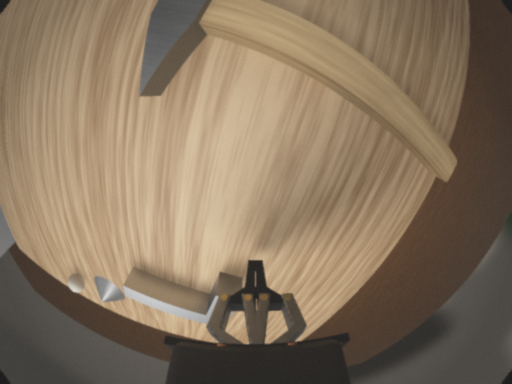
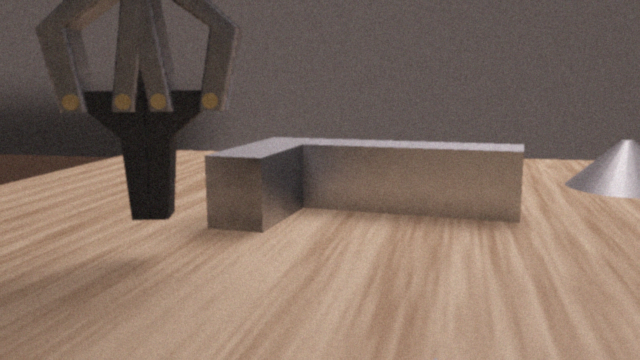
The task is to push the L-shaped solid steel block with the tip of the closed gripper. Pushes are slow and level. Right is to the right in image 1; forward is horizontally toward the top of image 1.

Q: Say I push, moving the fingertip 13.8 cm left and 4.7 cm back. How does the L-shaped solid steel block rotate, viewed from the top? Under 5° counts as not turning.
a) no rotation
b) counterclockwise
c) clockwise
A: b

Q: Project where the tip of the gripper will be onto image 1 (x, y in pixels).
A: (129, 283)

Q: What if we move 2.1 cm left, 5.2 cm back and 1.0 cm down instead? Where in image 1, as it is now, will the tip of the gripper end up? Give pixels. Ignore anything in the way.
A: (234, 290)

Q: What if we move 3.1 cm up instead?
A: (256, 297)

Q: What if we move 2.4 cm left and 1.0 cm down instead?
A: (226, 255)

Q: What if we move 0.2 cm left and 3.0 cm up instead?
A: (252, 295)

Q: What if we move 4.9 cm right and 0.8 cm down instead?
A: (313, 255)
